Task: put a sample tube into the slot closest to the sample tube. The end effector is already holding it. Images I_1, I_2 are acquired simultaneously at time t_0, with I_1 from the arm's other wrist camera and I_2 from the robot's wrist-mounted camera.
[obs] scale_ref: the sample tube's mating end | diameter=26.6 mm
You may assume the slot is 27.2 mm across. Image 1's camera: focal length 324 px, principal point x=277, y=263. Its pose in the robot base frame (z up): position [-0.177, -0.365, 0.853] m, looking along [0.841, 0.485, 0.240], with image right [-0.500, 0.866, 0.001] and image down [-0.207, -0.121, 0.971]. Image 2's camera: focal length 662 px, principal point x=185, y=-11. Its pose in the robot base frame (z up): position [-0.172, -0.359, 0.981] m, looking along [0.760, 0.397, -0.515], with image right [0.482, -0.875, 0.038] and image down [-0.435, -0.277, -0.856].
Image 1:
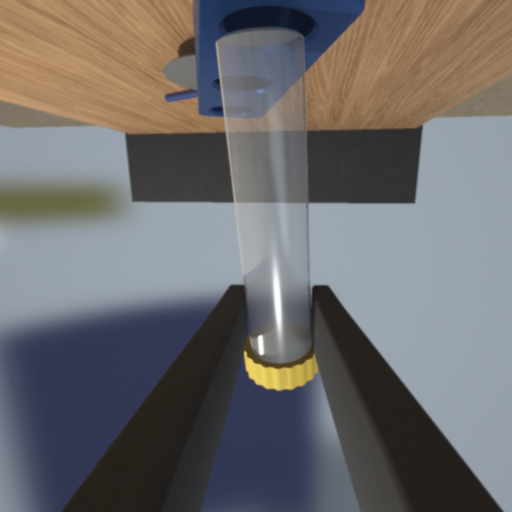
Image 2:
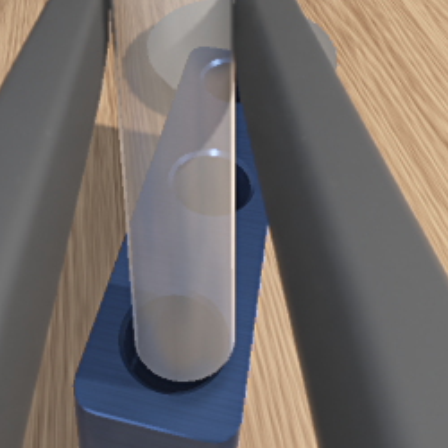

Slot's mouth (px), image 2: x=174, y=337
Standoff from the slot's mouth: 2.3 mm

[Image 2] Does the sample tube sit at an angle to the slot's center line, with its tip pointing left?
No

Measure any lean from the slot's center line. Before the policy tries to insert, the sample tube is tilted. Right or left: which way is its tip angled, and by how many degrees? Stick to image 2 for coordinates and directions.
Right, 4 degrees

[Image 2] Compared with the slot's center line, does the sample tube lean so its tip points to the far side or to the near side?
Near side

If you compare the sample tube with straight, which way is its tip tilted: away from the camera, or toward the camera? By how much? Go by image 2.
Toward the camera, 9 degrees
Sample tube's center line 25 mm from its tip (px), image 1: x=266, y=128
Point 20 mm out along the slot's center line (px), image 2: x=176, y=291
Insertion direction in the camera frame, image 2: [-0.04, 0.86, 0.51]
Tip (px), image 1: x=259, y=38
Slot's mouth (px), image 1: x=269, y=32
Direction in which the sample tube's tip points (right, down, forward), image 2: [0.03, 0.93, 0.36]

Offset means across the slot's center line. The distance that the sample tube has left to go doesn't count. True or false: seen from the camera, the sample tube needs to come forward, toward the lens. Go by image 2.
False

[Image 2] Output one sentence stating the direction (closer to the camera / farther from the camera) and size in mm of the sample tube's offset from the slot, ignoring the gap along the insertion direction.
The sample tube is 1.6 mm closer to the camera.
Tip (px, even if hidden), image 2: x=184, y=338
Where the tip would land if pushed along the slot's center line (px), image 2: x=184, y=343
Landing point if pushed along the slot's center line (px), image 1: x=259, y=29
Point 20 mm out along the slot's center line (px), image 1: x=269, y=103

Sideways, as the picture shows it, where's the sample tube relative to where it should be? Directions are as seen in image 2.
Too far right

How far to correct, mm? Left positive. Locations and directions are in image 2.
2.9 mm
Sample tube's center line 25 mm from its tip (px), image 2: x=182, y=266

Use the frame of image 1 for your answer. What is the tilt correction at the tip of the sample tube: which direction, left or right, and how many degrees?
Right, 4°

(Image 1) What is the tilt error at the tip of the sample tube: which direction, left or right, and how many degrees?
Left, 4°
